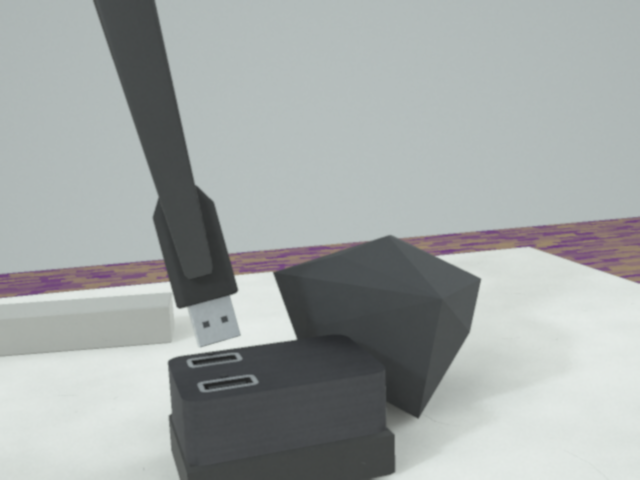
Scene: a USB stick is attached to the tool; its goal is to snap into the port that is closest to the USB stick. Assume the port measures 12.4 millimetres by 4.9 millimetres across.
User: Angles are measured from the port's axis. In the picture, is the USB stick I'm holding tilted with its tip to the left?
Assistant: No

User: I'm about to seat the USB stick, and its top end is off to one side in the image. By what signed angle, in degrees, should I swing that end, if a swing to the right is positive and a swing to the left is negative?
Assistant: 11°

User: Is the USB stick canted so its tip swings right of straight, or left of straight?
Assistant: Right

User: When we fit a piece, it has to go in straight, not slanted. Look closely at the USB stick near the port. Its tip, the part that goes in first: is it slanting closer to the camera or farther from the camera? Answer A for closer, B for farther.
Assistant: A

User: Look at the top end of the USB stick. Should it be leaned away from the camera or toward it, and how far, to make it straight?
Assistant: Toward the camera, 18 degrees

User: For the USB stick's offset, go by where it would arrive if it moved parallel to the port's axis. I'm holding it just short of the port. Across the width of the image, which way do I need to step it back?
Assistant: To the left.

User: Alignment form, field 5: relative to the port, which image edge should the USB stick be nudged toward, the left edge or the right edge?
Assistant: Left edge

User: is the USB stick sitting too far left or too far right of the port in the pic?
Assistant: too far right

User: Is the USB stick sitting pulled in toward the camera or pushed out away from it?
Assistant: Pushed out away from the camera, 3.7 mm.

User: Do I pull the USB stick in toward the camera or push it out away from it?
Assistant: Pull it in toward the camera, 3.7 mm.

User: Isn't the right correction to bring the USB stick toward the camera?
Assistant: Yes
